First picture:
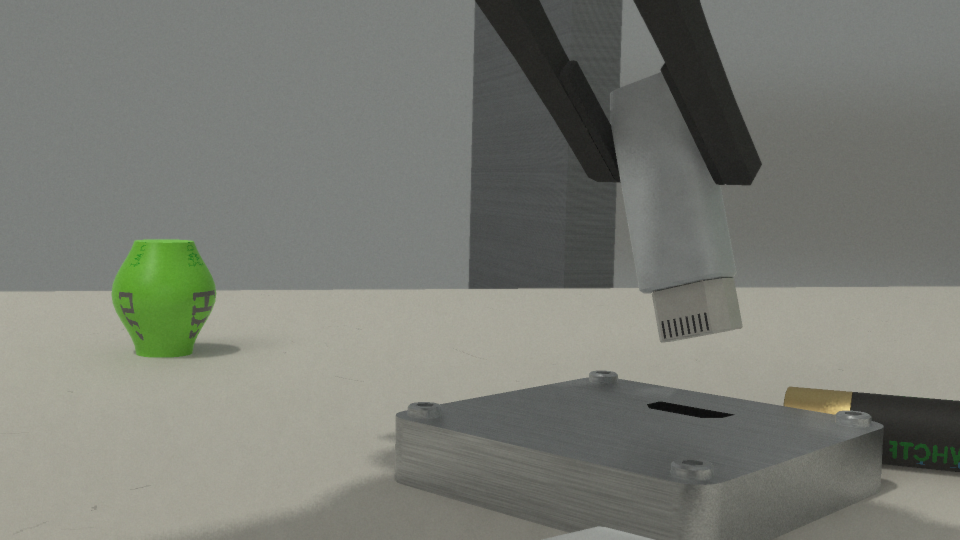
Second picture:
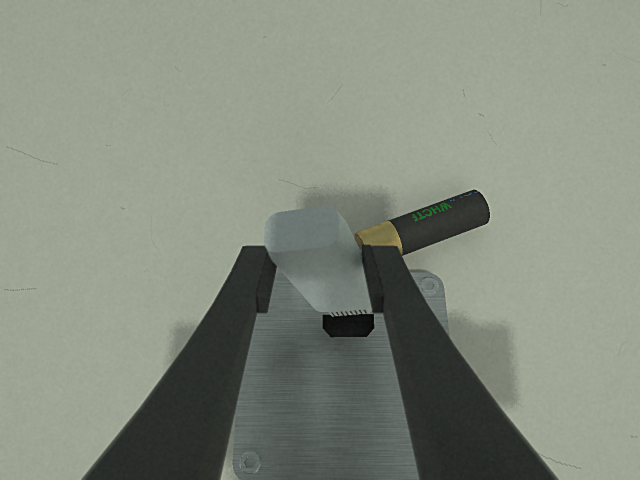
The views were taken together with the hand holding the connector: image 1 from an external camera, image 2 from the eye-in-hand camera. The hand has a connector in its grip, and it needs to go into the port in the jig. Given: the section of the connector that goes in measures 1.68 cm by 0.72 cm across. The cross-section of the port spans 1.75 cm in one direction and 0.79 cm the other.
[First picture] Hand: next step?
Tilt the connector's top 12 degrees right and 10 degrees closer to the camera, pivoting on its bottom. Move the connector 1.6 mm left and 2.5 mm closer to the camera. Then guide it straight in.
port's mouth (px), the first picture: x=686, y=410
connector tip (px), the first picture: x=696, y=336
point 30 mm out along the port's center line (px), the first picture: x=691, y=258
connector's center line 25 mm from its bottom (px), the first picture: x=675, y=213
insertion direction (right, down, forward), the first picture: [-0.02, 1.00, 0.08]
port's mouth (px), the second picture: x=348, y=325
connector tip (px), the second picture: x=350, y=304
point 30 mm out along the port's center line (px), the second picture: x=353, y=297
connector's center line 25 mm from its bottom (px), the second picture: x=330, y=274
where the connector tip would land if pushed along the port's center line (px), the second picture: x=348, y=317
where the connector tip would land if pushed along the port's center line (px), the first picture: x=694, y=408
